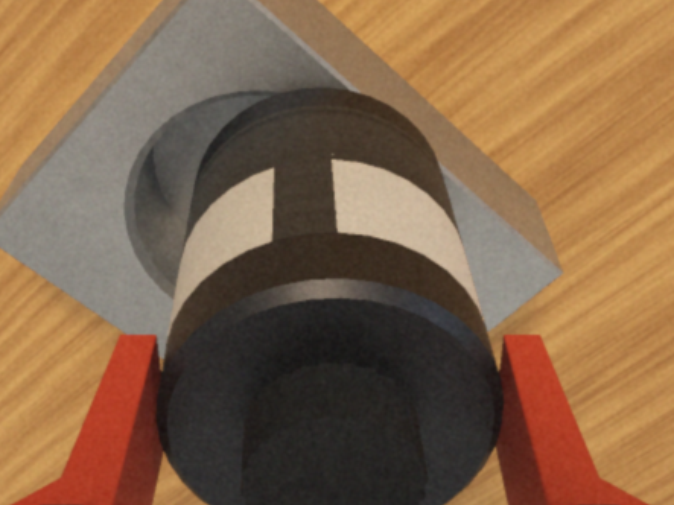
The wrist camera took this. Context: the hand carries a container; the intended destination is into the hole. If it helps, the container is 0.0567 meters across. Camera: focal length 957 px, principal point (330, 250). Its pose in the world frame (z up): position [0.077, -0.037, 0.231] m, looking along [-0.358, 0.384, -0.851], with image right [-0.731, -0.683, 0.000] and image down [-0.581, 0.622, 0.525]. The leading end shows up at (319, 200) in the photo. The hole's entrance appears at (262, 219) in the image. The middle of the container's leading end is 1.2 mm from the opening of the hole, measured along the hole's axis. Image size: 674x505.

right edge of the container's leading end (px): (433, 206)
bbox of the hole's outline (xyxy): [132, 99, 390, 324]
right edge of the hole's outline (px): (391, 229)
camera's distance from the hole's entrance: 22.3 cm
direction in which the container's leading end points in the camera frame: [-0.04, -0.54, 0.84]
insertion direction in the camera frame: [0.00, -0.52, 0.85]
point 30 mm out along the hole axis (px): (253, 292)
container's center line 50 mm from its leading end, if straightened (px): (316, 330)
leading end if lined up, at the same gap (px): (262, 222)
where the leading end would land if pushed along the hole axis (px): (319, 197)
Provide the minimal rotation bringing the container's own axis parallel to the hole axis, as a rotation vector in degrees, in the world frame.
[-1, 2, 0]
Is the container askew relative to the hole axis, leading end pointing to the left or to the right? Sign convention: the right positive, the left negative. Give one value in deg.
-2
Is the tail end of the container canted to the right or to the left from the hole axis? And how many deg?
right, 2 degrees
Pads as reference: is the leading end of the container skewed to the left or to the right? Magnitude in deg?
left, 2 degrees
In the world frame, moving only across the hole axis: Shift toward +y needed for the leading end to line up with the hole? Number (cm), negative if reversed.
1.33
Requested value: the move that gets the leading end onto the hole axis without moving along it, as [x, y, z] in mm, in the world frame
[5.6, 13.3, 0.0]
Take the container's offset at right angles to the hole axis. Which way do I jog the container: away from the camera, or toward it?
away
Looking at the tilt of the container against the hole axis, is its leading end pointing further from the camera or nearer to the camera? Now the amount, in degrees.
nearer, 1 degree
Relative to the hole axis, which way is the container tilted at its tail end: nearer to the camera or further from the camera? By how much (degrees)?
further, 1 degree
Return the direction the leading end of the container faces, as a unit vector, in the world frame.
[0.04, 0.01, -1.00]
